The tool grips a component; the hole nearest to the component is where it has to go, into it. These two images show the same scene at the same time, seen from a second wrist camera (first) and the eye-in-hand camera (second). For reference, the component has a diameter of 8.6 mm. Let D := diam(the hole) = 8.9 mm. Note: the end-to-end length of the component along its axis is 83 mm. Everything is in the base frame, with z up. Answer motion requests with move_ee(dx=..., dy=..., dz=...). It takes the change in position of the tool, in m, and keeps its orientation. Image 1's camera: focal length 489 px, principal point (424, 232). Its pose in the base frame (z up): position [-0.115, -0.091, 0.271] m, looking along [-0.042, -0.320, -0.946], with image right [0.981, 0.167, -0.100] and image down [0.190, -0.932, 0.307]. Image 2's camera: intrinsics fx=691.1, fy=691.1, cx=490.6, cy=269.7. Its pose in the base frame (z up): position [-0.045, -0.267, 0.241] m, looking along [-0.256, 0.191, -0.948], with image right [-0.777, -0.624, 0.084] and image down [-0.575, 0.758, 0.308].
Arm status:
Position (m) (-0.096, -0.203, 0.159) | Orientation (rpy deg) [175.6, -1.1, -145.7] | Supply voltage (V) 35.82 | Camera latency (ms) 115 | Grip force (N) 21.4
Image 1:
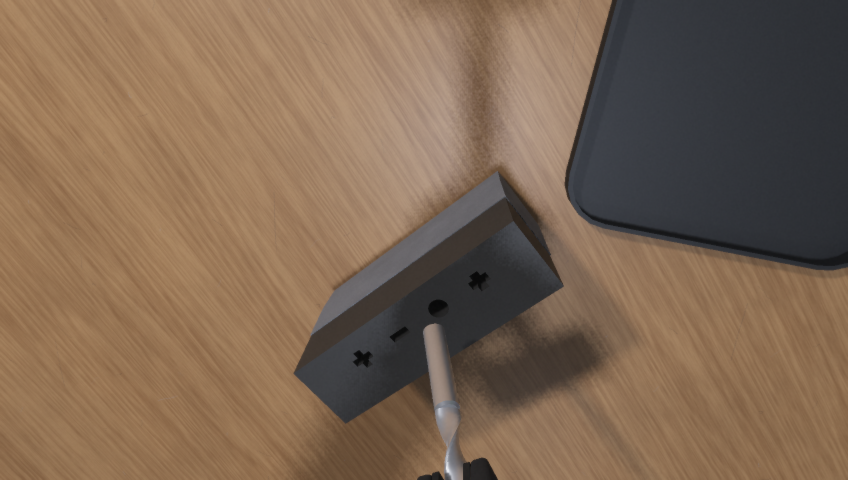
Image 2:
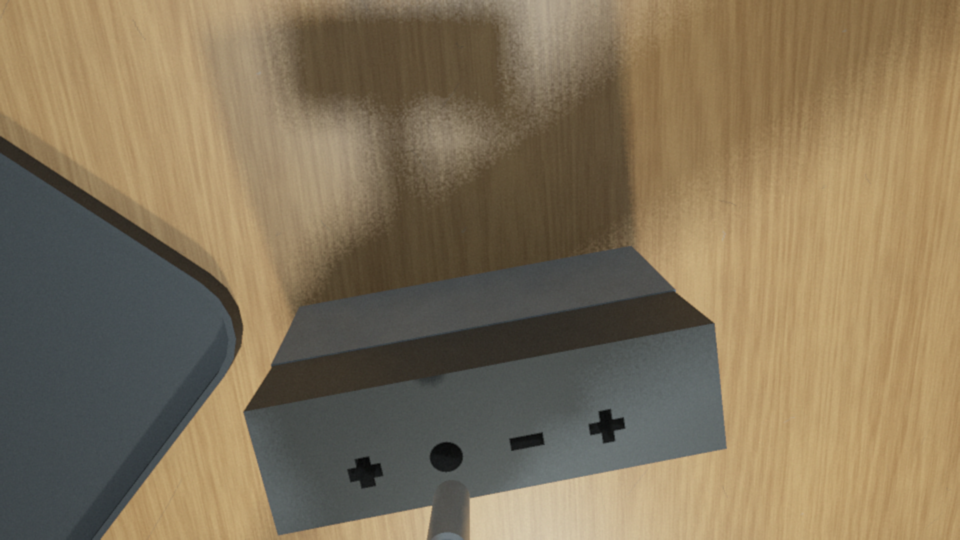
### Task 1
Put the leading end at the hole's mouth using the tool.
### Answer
move_ee(dx=0.001, dy=0.001, dz=-0.017)
